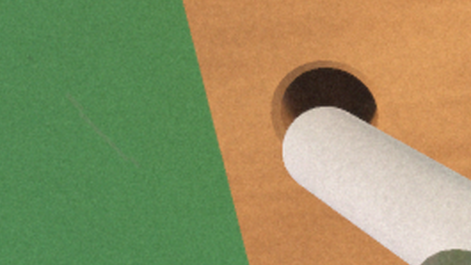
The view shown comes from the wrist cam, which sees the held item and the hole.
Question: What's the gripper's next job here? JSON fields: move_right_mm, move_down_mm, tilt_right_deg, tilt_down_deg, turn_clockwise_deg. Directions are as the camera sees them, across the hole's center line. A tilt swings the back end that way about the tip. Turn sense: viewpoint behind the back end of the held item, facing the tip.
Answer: {"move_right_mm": -0.5, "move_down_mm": 1.1, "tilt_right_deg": -23, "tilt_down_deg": 0, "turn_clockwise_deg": 0}
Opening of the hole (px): (329, 116)
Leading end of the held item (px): (326, 149)
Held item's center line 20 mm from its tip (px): (403, 199)
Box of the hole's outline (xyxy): [280, 69, 378, 161]
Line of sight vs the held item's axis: 24°
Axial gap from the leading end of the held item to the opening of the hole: 18.0 mm
